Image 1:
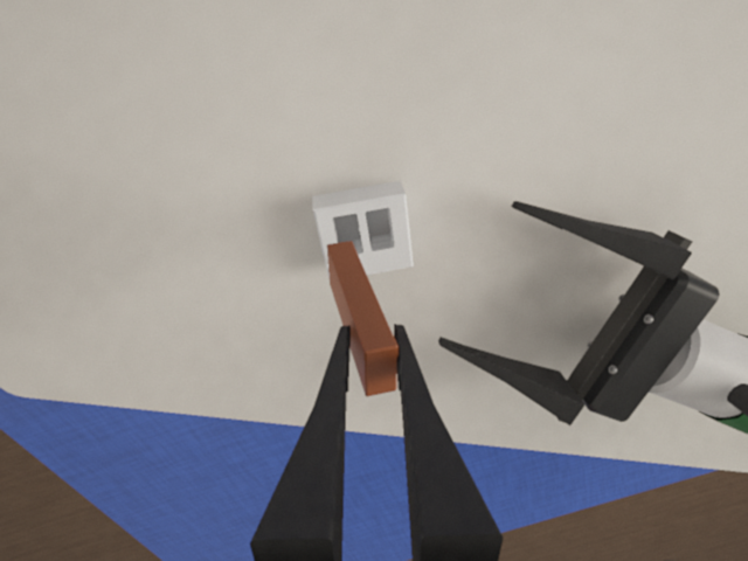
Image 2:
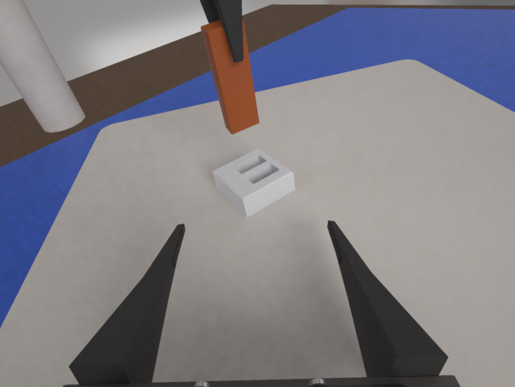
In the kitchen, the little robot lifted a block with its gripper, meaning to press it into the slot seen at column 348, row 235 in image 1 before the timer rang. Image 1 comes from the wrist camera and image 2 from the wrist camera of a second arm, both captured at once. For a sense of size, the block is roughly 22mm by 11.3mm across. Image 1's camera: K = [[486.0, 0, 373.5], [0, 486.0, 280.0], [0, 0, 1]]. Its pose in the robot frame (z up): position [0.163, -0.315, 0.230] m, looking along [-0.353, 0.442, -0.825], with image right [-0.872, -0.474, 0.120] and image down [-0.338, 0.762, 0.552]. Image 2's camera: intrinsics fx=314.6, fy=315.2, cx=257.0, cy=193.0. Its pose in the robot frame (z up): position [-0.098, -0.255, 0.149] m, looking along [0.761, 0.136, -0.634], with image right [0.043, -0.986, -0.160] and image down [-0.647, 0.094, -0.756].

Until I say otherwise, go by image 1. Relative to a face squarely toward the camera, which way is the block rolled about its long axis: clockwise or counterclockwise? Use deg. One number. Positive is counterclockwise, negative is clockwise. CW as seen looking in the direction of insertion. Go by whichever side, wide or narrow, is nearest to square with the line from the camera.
-14

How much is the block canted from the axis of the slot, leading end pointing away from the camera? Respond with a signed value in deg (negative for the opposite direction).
-3

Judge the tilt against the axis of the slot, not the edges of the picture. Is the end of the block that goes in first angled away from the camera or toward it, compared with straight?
toward

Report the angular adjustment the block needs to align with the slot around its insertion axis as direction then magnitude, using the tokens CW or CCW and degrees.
CCW 7

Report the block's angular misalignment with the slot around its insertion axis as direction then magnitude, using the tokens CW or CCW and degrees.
CW 7

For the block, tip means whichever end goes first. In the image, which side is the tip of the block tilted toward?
Left

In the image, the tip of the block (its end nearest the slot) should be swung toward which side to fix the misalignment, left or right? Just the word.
right

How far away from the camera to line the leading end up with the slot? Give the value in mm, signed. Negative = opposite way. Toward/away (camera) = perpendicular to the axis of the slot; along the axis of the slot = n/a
+3.0

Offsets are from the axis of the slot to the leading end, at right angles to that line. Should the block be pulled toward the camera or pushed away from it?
pushed
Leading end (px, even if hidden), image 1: (340, 262)
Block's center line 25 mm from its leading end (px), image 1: (352, 296)
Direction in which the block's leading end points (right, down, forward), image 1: [-0.26, -0.57, 0.78]
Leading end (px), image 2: (242, 125)
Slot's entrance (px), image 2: (250, 164)
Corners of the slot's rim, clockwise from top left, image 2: (232, 167), (258, 154), (267, 160), (241, 174)
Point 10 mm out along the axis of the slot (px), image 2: (247, 152)
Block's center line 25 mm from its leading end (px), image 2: (236, 93)
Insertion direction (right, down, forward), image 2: [0.16, 0.76, 0.63]
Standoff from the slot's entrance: 29.0 mm
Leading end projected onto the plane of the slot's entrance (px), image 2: (249, 159)
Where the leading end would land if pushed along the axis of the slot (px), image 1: (336, 232)
